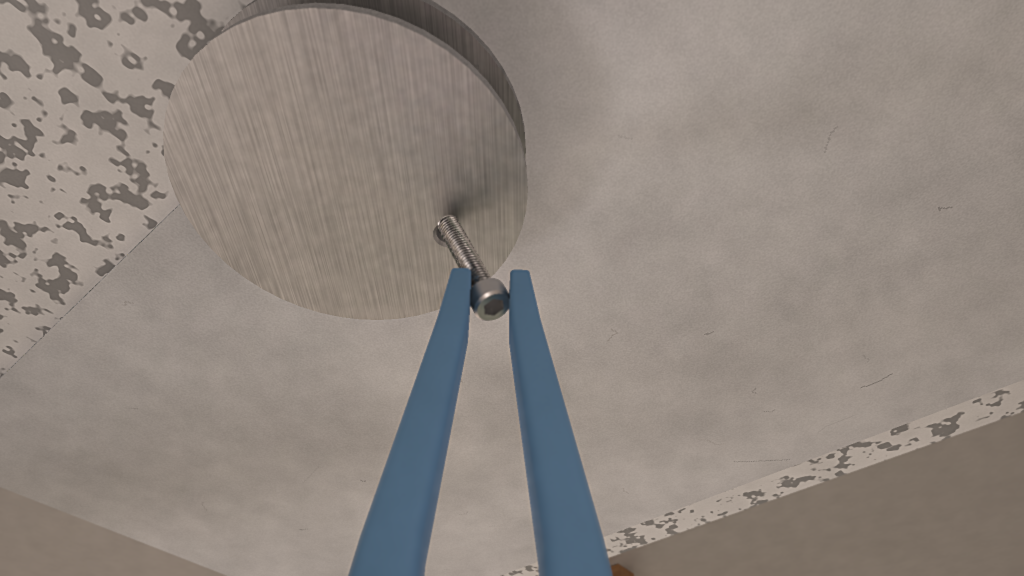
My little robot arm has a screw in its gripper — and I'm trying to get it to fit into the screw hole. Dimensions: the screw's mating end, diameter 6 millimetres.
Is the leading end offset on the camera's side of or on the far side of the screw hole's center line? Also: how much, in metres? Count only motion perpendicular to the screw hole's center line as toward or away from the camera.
0.0056 m to the camera's side
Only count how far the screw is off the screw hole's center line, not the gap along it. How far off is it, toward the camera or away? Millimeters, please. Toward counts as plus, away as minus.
+5.6 mm
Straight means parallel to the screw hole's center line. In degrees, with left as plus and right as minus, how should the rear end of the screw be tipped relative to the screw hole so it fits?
+21°
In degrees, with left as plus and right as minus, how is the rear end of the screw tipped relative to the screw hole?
-21°
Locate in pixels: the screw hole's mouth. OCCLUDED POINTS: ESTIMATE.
(448, 235)
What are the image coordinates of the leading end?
(447, 223)
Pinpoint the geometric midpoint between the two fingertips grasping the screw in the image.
(490, 285)
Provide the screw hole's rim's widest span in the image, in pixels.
25
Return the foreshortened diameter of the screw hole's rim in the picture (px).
20
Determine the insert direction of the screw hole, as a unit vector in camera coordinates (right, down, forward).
[-0.01, -0.66, 0.75]
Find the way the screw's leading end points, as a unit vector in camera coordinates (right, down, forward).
[-0.37, -0.61, 0.70]
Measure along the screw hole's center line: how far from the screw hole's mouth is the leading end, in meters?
0.0024 m
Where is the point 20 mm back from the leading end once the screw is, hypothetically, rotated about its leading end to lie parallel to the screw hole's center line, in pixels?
(442, 270)
